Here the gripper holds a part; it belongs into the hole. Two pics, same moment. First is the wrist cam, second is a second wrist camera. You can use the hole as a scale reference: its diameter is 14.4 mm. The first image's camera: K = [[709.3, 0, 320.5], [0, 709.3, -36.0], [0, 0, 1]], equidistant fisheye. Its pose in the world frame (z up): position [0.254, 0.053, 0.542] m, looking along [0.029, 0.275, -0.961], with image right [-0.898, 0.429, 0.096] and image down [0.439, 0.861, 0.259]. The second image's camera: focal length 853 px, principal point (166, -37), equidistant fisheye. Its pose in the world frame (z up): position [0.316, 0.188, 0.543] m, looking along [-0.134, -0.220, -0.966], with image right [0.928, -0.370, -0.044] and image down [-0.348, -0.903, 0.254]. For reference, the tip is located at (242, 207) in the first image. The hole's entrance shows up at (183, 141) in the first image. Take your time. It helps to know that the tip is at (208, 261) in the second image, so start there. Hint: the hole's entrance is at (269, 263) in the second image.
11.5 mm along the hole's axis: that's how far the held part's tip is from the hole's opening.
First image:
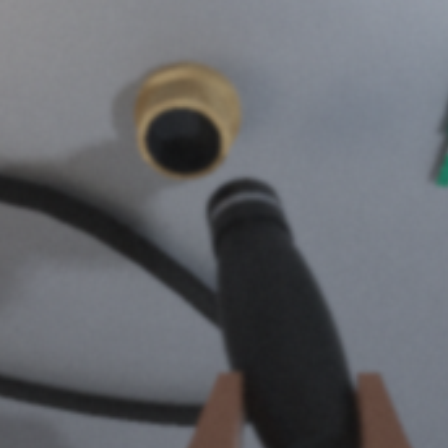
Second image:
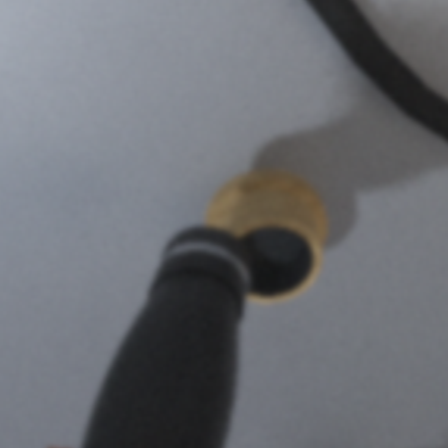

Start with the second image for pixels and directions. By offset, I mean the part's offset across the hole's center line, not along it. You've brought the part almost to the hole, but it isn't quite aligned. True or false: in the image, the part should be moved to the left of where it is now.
False

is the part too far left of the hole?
yes

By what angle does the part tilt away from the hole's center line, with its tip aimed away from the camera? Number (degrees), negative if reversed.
1

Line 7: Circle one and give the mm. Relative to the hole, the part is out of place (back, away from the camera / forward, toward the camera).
Forward, toward the camera, 9 mm

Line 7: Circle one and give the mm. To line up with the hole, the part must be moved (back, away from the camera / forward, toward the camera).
Back, away from the camera, 9 mm

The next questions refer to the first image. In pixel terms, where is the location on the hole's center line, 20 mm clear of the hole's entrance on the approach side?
(173, 200)

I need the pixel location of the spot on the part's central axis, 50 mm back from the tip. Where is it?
(306, 421)

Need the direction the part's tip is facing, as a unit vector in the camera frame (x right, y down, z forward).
[-0.25, -0.25, 0.94]

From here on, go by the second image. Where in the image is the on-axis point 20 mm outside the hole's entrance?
(277, 338)

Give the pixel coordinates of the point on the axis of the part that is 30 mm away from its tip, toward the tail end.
(169, 392)

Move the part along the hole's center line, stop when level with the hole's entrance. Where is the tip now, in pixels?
(208, 221)

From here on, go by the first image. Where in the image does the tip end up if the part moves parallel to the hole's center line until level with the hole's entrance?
(242, 174)

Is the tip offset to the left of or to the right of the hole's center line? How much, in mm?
right, 12 mm

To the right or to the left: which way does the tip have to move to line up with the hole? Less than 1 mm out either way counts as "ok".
left
